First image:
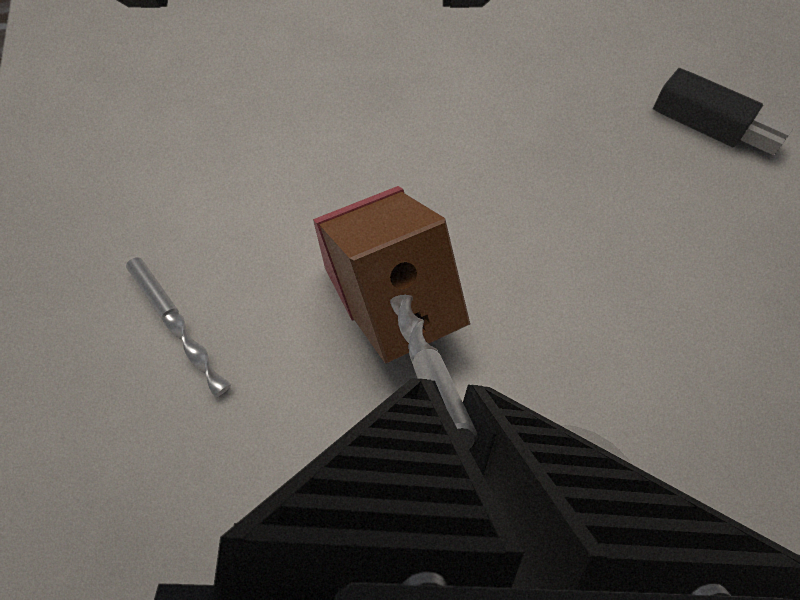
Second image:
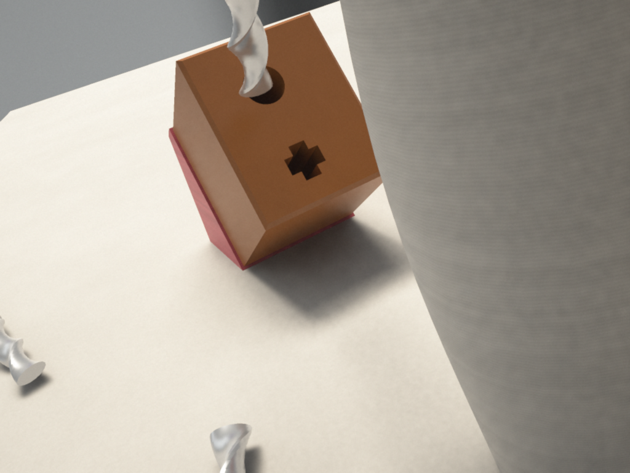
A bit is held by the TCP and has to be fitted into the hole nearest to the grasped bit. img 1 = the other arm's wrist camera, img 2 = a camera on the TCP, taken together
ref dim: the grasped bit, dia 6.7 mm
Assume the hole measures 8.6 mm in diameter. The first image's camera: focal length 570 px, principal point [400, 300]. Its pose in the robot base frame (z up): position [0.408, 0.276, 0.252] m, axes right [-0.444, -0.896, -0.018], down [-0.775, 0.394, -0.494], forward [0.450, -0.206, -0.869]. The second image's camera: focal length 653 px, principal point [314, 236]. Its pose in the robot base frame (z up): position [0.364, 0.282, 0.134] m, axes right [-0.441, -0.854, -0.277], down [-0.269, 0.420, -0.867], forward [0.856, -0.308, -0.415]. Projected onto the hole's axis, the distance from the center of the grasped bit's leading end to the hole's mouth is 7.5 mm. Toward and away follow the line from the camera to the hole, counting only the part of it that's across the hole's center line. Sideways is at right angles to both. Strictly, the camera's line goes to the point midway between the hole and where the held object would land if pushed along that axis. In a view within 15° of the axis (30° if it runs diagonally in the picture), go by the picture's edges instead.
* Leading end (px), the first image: [401, 299]
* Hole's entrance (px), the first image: [403, 275]
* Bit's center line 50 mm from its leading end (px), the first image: [438, 389]
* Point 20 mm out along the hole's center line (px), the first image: [431, 301]
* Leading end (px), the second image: [255, 88]
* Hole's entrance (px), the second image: [264, 84]
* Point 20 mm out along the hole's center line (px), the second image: [281, 31]
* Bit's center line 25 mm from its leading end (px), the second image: [241, 12]
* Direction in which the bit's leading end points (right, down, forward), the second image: [0.00, 0.24, 0.97]
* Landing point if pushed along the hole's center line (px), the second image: [250, 105]
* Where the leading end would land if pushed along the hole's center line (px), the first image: [392, 290]
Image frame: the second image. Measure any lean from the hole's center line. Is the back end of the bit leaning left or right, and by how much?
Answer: Left, 12°
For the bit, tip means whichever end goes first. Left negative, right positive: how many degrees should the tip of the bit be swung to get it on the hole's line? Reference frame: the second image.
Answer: -12°
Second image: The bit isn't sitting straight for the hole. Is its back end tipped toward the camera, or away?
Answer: Toward
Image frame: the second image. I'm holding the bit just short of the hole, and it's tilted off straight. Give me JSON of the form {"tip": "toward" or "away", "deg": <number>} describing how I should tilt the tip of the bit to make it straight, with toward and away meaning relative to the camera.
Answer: {"tip": "toward", "deg": 4}
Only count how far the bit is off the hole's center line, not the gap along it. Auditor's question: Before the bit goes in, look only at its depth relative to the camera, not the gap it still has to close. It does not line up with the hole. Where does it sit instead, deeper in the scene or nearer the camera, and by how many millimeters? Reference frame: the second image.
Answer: Nearer the camera, 5.3 mm
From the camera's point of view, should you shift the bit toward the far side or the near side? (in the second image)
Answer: The far side
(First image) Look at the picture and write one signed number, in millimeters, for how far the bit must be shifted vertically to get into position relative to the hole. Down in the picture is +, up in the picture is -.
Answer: -5.4 mm
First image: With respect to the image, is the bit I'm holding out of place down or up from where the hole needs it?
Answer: down
